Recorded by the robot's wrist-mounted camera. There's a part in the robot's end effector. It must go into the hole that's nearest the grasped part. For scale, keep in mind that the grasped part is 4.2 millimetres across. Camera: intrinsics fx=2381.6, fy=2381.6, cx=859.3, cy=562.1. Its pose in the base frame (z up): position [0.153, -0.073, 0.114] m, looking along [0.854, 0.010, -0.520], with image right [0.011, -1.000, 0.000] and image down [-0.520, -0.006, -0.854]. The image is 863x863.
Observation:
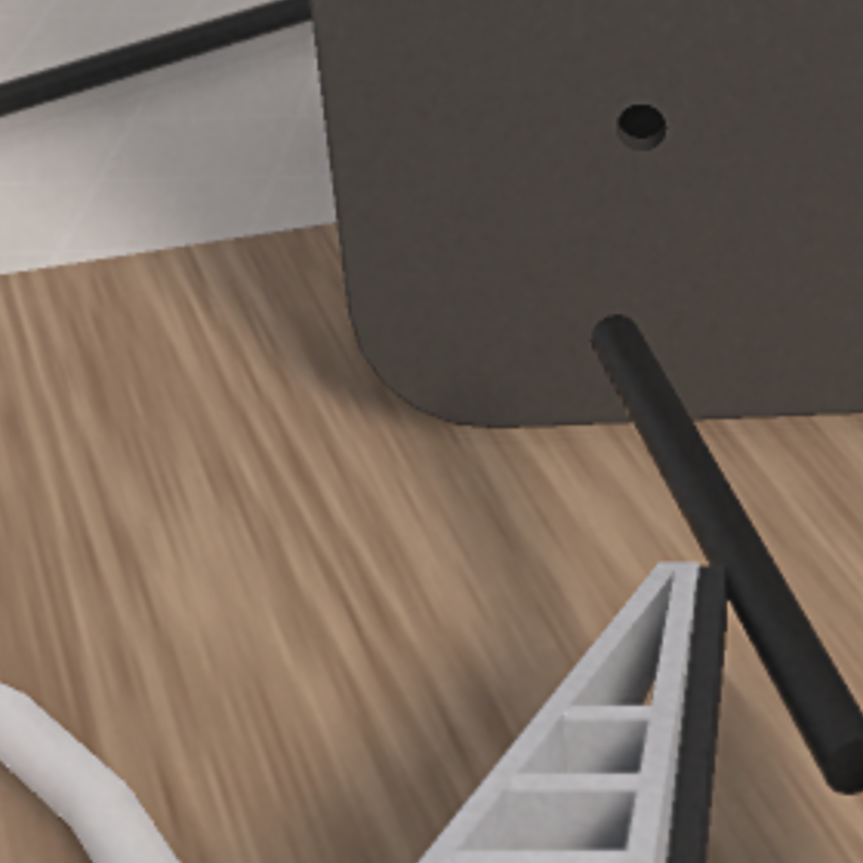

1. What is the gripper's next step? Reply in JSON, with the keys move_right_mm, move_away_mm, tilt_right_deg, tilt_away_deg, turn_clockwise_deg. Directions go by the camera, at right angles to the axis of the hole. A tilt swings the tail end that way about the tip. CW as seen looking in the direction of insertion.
{"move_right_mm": 2.6, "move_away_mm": -6.4, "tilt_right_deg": -13, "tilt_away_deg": 0, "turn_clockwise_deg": 0}
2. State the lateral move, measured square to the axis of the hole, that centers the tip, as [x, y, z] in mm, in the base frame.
[0.3, -2.8, 6.3]
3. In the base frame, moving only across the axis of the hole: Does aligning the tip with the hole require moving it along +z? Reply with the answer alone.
Yes
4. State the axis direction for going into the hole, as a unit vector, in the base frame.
[1.00, 0.10, 0.00]
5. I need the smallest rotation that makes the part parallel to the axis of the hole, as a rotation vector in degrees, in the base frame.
[0, 0, -13]
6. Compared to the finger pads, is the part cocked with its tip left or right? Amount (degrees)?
18.5° left
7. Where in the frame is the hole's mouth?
x=641, y=127
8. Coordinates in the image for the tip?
x=615, y=337
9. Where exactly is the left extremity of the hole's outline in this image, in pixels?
x=616, y=127
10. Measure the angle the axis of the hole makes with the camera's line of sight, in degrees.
20.9
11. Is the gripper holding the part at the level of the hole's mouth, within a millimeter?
No
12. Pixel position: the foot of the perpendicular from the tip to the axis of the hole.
x=645, y=267
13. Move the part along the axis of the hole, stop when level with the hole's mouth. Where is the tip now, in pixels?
x=615, y=191
